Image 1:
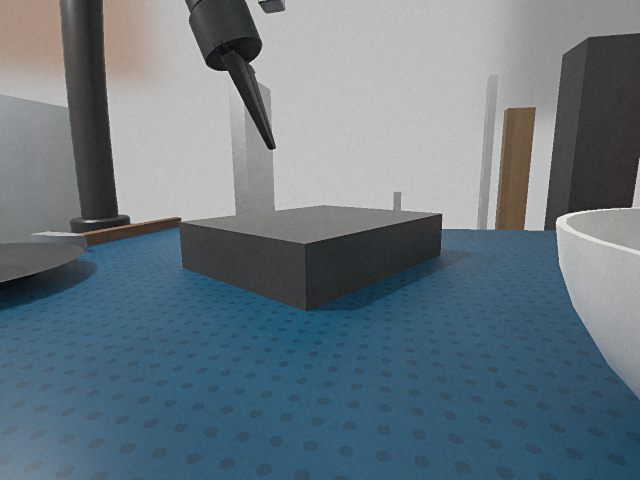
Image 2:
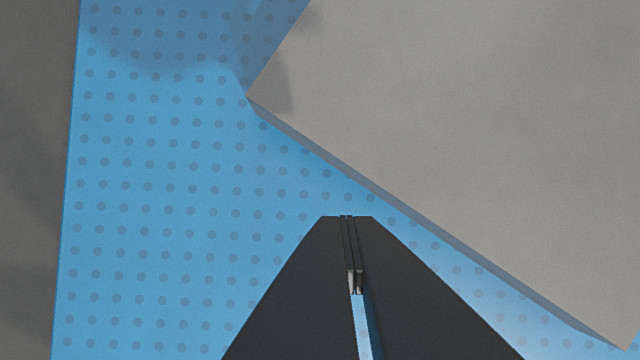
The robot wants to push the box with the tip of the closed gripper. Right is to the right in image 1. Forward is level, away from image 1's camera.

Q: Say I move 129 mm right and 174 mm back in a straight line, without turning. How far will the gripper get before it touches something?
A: All the way
